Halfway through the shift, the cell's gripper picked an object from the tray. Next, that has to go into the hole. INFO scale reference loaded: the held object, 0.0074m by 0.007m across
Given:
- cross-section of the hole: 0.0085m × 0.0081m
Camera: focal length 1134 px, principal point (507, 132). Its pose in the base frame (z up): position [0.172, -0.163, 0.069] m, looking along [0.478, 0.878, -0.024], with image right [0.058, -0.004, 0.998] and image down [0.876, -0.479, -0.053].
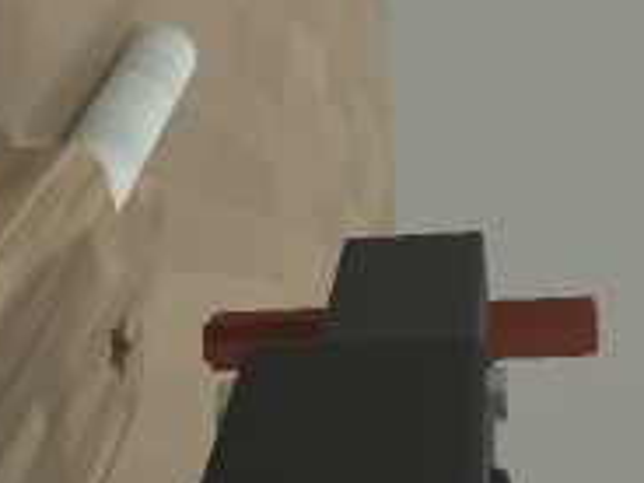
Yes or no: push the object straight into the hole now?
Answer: Yes. It's lined up and straight, so slide it straight in.
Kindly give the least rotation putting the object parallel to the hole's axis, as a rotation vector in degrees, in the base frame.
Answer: [0, 0, 0]
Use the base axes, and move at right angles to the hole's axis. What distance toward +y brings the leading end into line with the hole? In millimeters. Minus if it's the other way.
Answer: 0.0
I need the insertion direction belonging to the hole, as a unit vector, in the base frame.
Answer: [0.00, 0.00, -1.00]
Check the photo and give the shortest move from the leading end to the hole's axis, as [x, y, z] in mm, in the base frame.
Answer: [0.0, 0.0, 0.0]
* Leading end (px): (207, 342)
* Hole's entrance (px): (119, 347)
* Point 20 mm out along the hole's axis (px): (277, 339)
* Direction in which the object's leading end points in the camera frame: [-1.00, 0.05, 0.02]
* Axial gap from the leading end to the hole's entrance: 11.2 mm
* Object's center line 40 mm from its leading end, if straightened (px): (527, 327)
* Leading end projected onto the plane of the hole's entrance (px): (119, 347)
